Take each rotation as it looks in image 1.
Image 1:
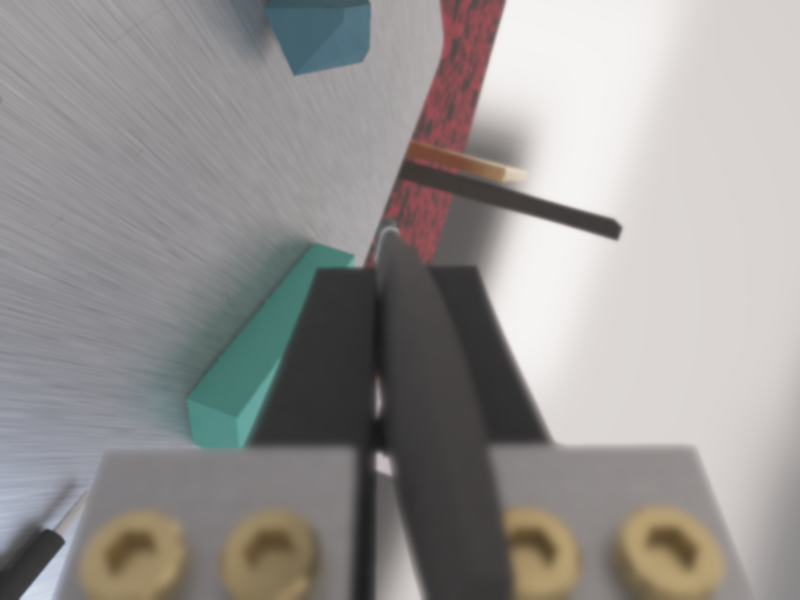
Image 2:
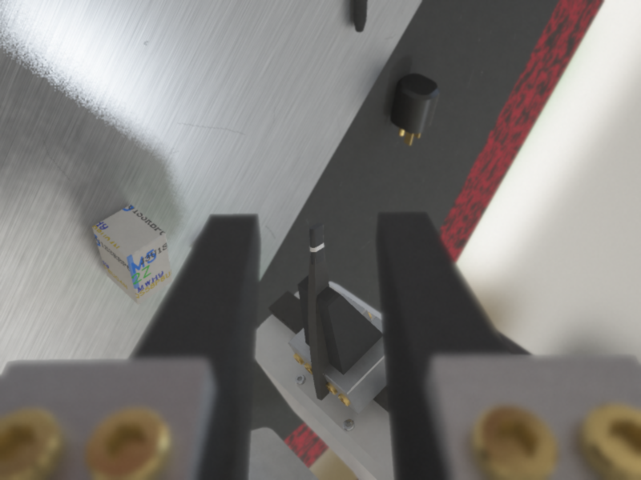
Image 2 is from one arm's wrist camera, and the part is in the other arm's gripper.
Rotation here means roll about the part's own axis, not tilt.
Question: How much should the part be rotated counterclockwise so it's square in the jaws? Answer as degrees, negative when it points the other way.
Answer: 14

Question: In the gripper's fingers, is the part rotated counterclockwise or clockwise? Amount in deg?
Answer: Clockwise, 14°

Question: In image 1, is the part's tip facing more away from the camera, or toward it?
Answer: Away

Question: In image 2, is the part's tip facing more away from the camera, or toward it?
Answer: Toward
